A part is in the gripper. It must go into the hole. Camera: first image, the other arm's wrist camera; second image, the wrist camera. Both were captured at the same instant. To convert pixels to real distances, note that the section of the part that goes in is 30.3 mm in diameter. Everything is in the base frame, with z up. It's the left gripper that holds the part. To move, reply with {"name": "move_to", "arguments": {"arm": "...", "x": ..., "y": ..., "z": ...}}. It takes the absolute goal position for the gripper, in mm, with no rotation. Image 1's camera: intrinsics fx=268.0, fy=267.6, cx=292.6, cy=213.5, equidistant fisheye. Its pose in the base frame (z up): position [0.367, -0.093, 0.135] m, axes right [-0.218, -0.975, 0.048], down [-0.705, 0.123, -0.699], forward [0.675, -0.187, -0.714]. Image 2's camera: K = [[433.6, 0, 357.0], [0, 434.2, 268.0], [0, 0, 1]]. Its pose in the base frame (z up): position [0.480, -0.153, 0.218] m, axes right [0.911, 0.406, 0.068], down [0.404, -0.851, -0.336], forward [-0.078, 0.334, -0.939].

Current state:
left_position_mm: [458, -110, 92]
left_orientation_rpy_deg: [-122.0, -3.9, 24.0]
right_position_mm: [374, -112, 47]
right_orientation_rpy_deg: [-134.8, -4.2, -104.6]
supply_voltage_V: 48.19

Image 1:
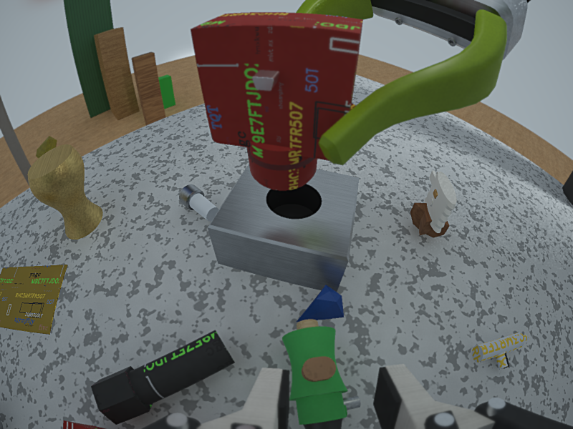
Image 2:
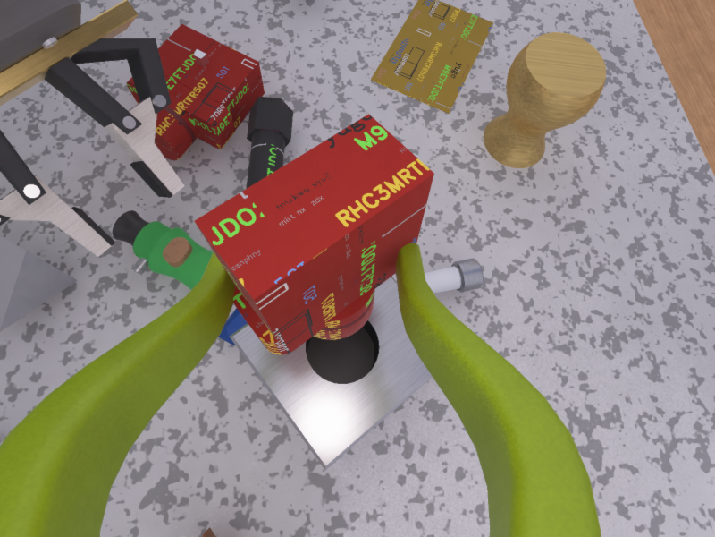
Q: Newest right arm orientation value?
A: [-134.8, -4.2, -104.6]
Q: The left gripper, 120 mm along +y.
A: {"name": "move_to", "arguments": {"arm": "left", "x": 458, "y": 10, "z": 92}}
